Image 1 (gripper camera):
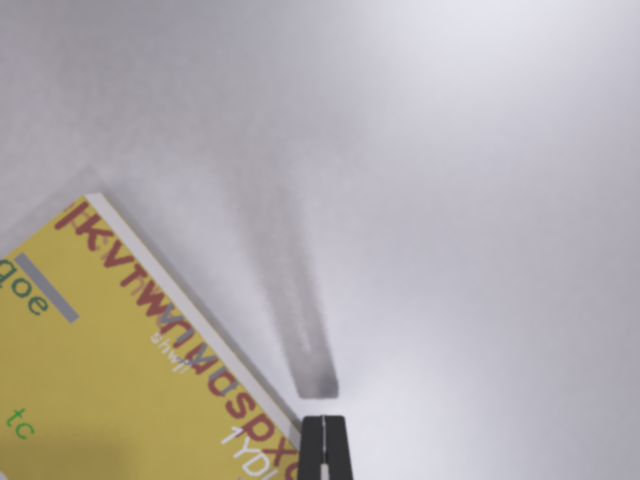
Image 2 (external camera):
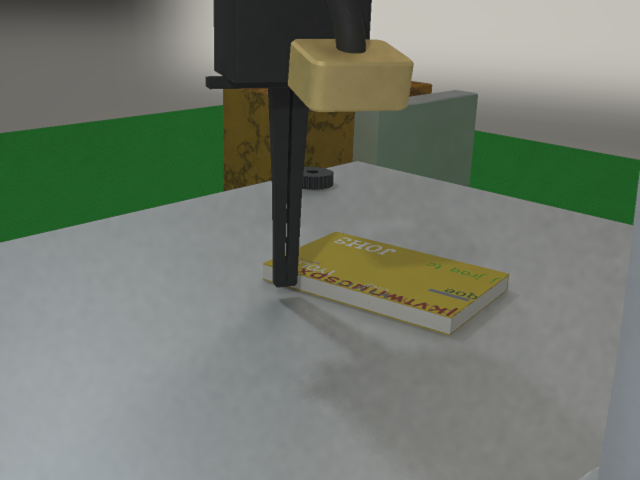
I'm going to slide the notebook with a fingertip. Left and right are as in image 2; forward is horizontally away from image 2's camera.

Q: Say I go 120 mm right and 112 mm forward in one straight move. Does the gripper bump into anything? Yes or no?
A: Yes
